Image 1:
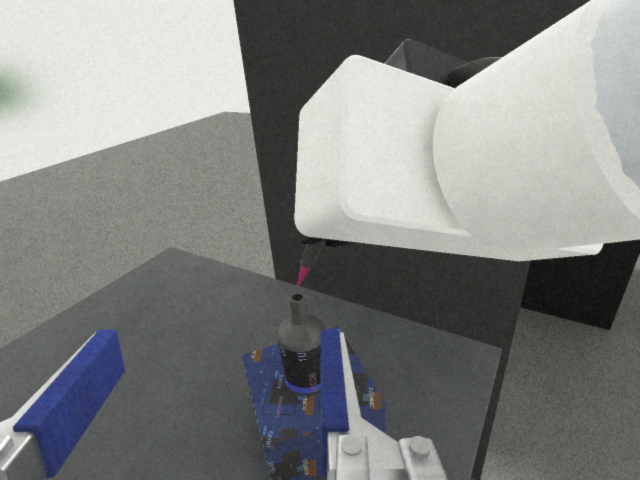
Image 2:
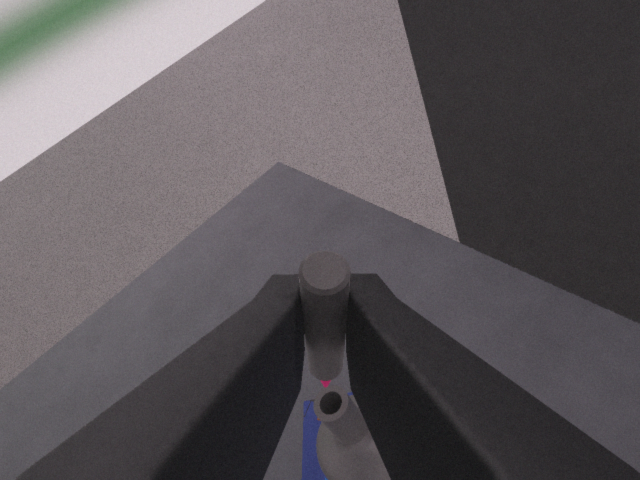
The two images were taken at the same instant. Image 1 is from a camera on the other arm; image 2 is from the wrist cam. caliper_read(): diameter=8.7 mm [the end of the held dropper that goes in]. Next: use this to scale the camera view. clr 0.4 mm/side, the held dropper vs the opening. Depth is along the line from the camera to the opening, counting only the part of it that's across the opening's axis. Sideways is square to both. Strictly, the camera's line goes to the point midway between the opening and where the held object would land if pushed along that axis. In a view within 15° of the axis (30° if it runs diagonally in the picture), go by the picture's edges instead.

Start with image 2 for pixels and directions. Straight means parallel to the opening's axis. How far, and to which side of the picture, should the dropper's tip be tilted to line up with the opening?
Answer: 10° to the right
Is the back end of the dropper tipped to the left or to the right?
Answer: right
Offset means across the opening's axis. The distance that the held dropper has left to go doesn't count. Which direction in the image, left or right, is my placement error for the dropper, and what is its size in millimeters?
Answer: Right, 2.8 mm
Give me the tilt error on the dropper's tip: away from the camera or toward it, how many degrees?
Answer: Away from the camera, 22°
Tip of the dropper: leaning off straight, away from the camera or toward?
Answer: Away
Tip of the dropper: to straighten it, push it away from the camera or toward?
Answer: Toward
